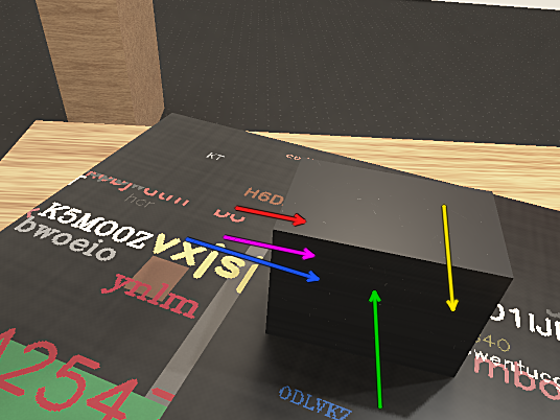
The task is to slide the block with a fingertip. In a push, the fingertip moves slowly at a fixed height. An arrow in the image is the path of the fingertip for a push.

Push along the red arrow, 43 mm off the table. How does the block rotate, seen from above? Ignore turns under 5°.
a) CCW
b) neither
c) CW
b
